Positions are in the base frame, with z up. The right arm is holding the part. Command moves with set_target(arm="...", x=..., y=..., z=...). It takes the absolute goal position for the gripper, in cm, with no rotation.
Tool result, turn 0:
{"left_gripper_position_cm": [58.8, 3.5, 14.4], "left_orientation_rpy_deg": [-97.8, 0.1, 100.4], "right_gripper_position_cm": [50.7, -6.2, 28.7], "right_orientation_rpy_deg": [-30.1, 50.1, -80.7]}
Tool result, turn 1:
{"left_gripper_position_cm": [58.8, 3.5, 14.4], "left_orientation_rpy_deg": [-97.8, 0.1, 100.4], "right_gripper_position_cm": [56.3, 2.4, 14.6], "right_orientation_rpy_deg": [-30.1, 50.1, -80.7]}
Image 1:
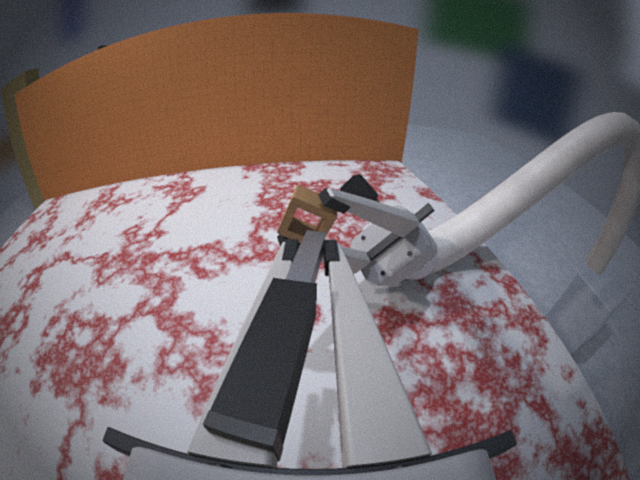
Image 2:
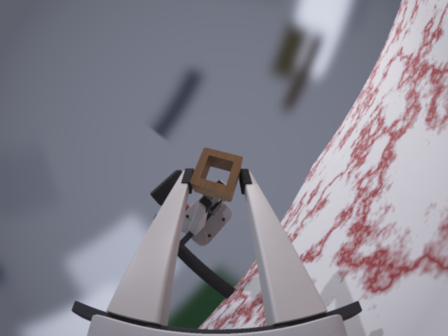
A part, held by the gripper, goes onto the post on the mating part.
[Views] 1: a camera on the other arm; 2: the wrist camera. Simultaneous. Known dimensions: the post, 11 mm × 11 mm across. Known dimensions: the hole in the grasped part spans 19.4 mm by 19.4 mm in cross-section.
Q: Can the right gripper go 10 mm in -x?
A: set_target(arm="right", x=55.3, y=2.4, z=14.6)
